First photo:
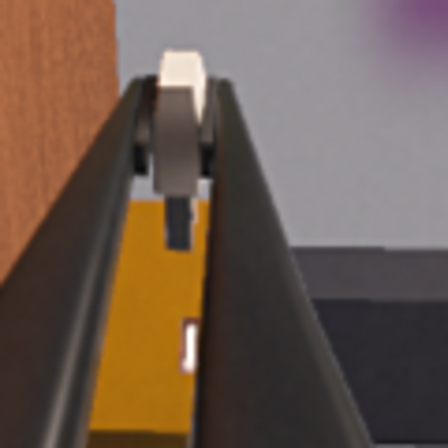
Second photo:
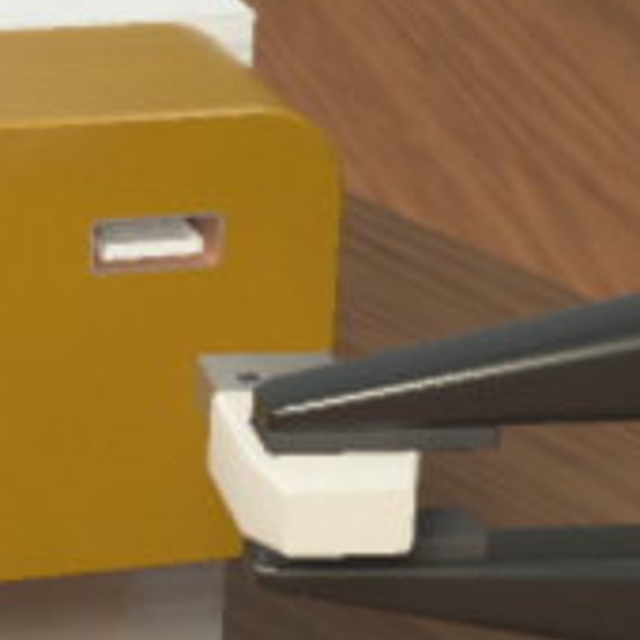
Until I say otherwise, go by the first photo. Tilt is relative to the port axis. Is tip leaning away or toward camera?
toward

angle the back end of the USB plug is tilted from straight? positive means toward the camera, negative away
-7°

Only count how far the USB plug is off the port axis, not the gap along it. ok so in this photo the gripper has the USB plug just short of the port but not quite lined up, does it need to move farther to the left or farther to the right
farther to the right
